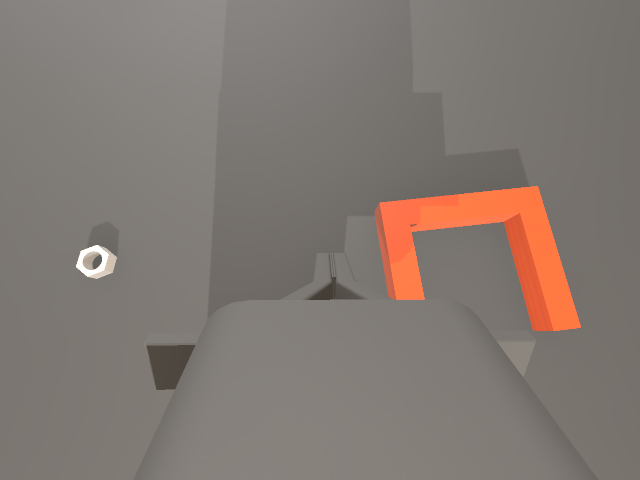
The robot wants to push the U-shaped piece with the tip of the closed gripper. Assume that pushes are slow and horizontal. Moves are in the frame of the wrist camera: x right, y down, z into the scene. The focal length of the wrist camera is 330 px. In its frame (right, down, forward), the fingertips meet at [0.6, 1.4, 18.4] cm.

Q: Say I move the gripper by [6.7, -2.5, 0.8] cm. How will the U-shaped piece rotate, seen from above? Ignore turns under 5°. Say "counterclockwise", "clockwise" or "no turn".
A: clockwise

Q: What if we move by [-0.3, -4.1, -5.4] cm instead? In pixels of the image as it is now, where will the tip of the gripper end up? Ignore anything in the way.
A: [327, 172]

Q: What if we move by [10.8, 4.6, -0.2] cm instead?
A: [526, 349]

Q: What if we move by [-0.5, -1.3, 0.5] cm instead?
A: [321, 241]
